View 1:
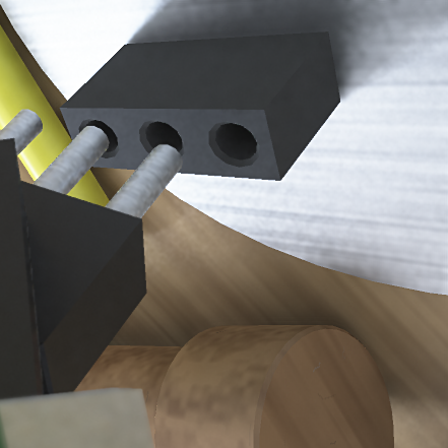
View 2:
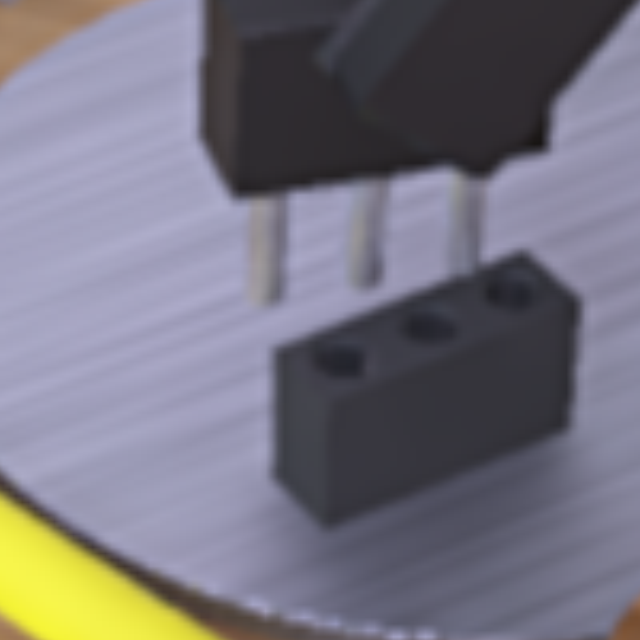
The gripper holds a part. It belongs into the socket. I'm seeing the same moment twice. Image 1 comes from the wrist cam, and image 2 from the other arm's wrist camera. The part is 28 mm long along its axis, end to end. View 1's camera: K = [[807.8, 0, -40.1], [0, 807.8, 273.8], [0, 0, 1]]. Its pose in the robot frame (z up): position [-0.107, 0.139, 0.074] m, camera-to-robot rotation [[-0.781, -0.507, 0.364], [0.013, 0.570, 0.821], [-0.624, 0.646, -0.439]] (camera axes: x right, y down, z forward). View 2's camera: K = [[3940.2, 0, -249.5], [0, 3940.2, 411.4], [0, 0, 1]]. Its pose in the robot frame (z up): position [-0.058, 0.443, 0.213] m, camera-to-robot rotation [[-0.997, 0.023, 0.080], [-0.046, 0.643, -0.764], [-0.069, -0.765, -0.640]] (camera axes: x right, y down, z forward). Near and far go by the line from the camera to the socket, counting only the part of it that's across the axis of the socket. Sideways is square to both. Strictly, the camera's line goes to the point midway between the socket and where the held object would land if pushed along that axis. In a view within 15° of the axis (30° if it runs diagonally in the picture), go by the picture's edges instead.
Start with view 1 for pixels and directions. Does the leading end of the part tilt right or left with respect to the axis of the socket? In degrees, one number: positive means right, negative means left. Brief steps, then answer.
Leading end at (95, 138)
10 mm back along its center line: (41, 198)
If it were straight, that would be at (38, 198)
The difference has a component of 2.4 px right
At about 10.44 px/mm, that's 2.4 / 10.44 = 0.2 mm
Its rear end leans asin(0.2 / 10) = 1° that way, so its leading end points left
Final answer: -1
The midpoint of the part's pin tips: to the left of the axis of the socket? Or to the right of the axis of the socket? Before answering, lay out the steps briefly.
Leading end at (95, 138), socket at (161, 141)
Gap along the axis ≈ 4.2 mm
Pushed straight in, it lands at (117, 115)
Its miss has a component of 49.6 px left
Scale that way ≈ 9.74 px/mm
Offset = 49.6 / 9.74 = 5.1 mm
Final answer: left
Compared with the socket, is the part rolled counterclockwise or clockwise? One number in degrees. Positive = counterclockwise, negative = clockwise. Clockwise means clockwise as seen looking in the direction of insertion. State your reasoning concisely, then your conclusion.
Across its leading end, its midline runs from (19, 118) to (181, 161)
Matched to the socket, that would run from (25, 137) to (177, 140)
So it's rolled about 15° clockwise
Final answer: -15
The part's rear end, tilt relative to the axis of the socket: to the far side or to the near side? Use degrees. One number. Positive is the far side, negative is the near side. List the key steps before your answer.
Leading end at (95, 138)
10 mm back along its center line: (41, 198)
If it were straight, that would be at (38, 198)
The difference has a component of 1.9 px to the near side
At about 5.87 px/mm, that's 1.9 / 5.87 = 0.3 mm
Its rear end leans asin(0.3 / 10) = 2° that way, so its leading end points to the far side
Final answer: -2
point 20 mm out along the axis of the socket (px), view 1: (48, 267)
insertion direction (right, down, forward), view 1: [0.62, -0.65, 0.44]
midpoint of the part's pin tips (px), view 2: (361, 278)
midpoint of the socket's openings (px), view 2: (428, 323)
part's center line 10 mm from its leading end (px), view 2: (369, 173)
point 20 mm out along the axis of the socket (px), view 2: (439, 116)
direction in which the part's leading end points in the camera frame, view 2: [0.04, 0.78, 0.63]
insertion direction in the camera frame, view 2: [0.07, 0.77, 0.64]
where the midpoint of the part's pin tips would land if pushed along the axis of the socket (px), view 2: (360, 321)
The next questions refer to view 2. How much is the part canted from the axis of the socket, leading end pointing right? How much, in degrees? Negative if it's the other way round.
-2
